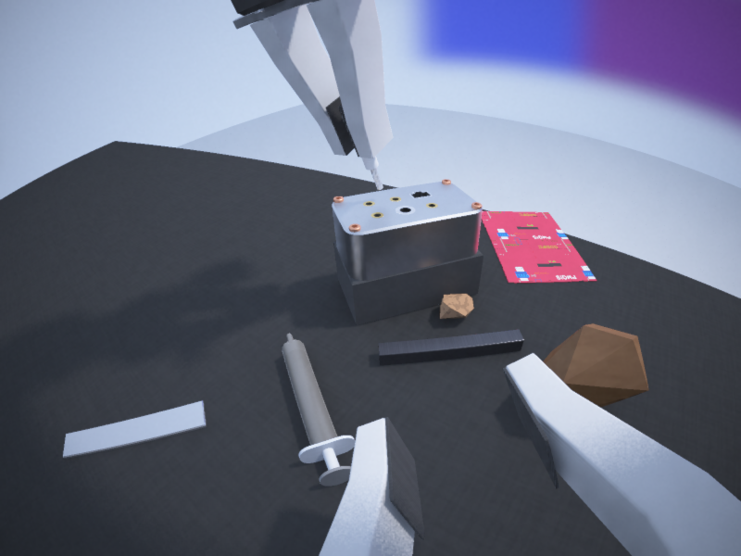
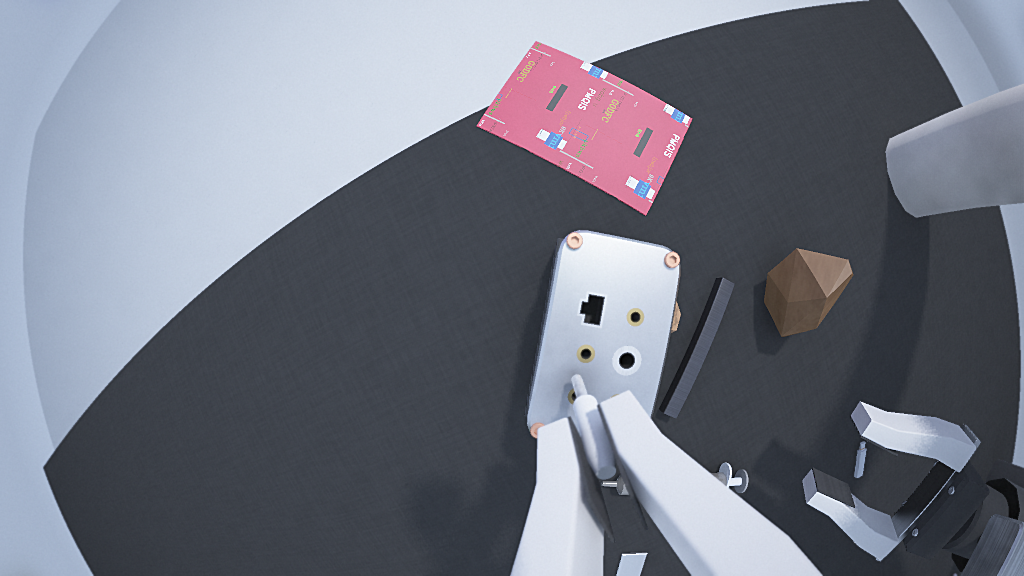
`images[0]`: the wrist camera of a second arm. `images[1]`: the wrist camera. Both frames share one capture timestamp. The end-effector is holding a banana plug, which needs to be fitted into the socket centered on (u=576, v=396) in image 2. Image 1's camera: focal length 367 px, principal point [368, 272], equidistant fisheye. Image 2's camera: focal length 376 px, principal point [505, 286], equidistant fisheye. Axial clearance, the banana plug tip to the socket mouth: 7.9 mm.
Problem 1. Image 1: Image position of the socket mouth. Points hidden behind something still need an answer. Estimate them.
[369, 203]
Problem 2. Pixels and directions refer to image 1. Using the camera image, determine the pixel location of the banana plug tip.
[380, 188]
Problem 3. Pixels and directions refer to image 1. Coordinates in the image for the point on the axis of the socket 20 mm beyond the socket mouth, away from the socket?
[367, 174]
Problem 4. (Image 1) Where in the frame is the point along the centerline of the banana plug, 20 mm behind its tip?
[371, 163]
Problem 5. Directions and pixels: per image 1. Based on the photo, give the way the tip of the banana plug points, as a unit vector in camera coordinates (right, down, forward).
[0.30, 0.62, 0.72]
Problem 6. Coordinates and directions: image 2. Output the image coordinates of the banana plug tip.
[576, 378]
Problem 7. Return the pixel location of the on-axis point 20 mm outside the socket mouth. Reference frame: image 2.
[582, 410]
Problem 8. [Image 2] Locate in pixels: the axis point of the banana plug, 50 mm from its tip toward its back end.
[605, 469]
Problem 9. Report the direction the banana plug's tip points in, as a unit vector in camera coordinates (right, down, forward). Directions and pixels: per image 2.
[0.00, -0.29, 0.96]
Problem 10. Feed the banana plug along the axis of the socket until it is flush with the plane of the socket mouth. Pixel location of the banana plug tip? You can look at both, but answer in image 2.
[574, 374]
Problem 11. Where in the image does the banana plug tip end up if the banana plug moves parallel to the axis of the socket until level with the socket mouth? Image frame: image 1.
[380, 199]
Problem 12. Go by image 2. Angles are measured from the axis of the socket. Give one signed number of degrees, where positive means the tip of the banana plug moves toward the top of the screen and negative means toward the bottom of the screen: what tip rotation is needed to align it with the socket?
-19
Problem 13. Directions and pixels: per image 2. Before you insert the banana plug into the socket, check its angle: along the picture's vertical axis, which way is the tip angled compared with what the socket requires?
Up
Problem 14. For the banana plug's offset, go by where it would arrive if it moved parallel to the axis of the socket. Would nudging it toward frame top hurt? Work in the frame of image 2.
Yes
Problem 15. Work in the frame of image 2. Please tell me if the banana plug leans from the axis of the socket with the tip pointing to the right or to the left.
Left
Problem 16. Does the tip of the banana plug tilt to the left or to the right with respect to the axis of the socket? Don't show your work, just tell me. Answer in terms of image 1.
Right
